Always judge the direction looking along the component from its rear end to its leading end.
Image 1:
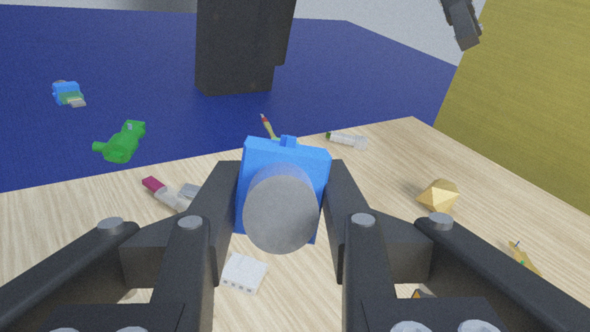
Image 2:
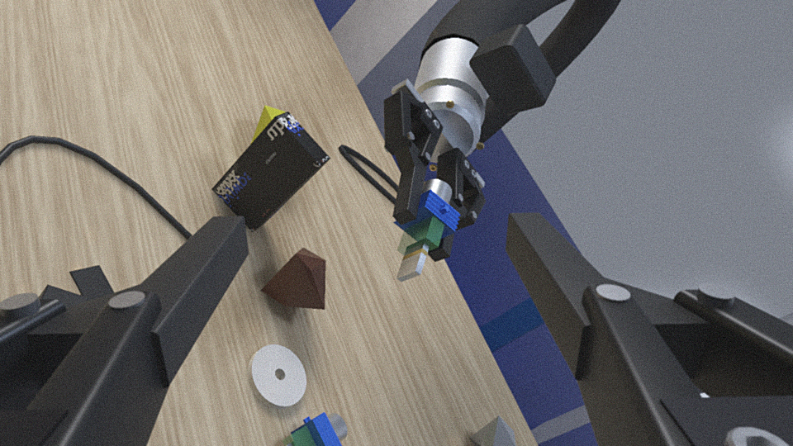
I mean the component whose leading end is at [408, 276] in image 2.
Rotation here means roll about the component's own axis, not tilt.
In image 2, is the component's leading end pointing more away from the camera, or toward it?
toward
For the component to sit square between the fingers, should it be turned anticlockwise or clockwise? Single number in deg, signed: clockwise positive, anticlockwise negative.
-10
